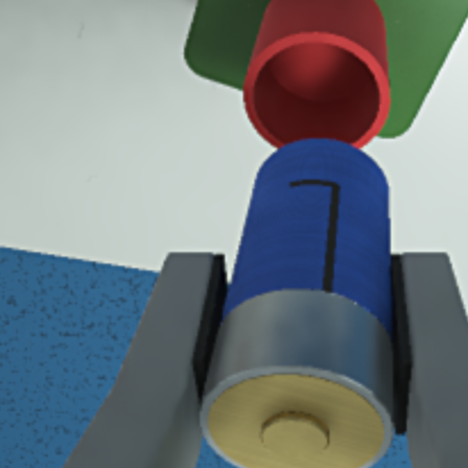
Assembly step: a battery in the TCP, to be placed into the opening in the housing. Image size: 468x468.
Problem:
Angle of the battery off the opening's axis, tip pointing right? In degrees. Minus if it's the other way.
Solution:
1
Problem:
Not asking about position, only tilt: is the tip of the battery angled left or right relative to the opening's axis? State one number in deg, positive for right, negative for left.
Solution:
1
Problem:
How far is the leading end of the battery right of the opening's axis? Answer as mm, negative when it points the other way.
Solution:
2.8
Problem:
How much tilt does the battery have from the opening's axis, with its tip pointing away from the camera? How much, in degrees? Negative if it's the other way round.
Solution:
-1
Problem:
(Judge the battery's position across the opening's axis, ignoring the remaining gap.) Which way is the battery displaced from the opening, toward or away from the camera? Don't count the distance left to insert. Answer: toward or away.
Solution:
away
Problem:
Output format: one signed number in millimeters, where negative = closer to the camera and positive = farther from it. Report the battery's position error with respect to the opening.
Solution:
9.1
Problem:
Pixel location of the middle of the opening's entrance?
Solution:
[316, 100]
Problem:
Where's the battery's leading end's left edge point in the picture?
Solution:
[254, 186]
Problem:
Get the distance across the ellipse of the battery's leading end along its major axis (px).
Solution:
135 px
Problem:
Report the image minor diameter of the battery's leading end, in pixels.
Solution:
105 px
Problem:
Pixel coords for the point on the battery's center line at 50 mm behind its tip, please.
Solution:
[295, 431]
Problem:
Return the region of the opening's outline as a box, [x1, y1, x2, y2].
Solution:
[253, 41, 380, 152]
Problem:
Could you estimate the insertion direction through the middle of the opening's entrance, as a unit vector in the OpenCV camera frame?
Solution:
[0.03, -0.54, 0.84]
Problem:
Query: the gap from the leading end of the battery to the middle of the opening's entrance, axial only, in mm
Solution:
19.6 mm
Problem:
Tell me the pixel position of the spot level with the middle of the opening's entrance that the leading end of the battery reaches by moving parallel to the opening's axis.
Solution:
[326, 137]
